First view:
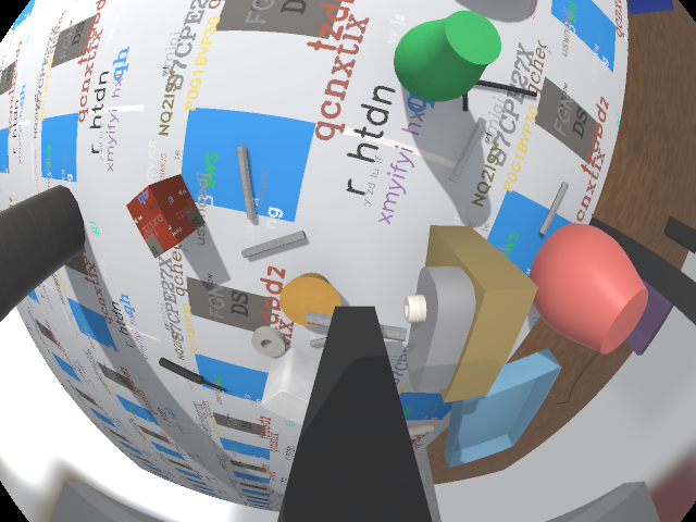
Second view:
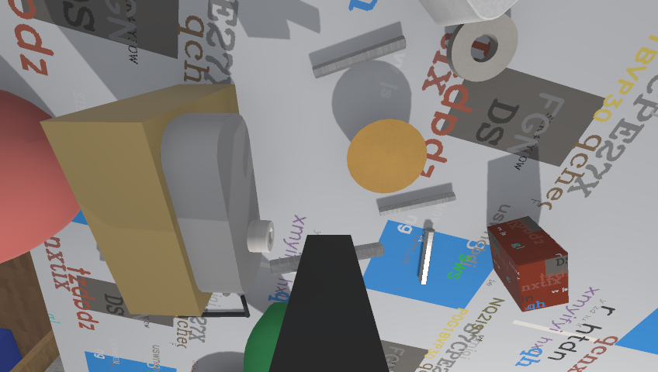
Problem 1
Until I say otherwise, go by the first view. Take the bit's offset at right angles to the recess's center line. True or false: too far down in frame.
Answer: True

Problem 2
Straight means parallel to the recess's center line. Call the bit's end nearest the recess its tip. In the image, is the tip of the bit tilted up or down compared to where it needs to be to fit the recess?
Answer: down

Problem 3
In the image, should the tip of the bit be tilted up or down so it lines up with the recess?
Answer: up

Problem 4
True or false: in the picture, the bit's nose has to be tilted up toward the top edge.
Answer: True

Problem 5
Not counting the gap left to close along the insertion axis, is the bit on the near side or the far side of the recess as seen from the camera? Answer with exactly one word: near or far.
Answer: near

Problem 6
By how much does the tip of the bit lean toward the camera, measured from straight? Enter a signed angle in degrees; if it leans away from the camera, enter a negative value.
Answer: 13°

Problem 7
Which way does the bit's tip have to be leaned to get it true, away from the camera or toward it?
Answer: Away
